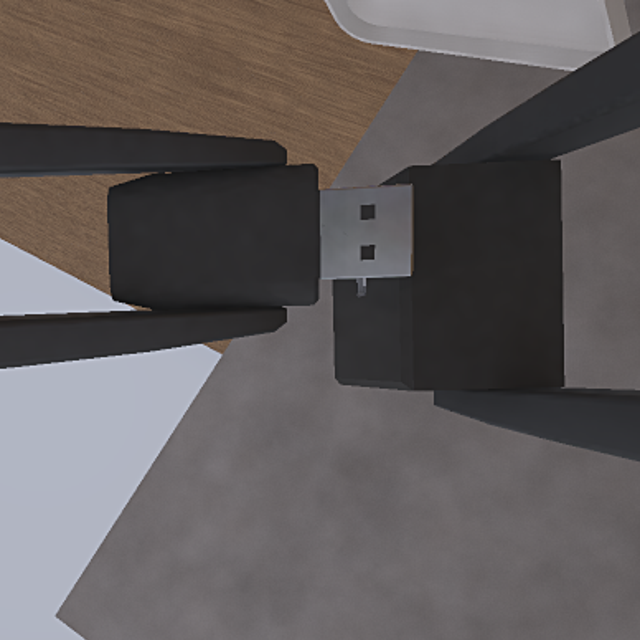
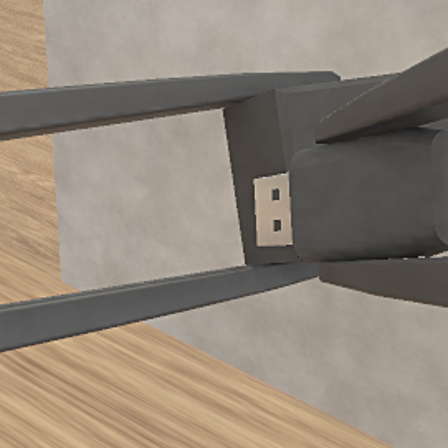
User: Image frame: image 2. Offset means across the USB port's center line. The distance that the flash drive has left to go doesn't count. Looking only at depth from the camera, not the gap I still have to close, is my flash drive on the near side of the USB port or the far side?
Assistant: It's on the near side.
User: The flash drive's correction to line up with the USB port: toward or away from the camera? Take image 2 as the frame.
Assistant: Away
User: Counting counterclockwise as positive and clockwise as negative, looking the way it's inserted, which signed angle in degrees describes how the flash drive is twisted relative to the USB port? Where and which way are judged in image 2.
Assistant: -6°
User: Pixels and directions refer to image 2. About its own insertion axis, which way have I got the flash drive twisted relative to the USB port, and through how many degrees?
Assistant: Clockwise, through 6 degrees.
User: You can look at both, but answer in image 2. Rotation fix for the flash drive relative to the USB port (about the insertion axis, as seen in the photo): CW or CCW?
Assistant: CCW
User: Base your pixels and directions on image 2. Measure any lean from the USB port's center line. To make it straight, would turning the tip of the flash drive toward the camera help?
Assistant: No
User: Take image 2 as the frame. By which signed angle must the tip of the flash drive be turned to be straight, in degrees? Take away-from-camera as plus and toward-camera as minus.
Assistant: +11°
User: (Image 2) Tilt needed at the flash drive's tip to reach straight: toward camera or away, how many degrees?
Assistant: Away, 11°
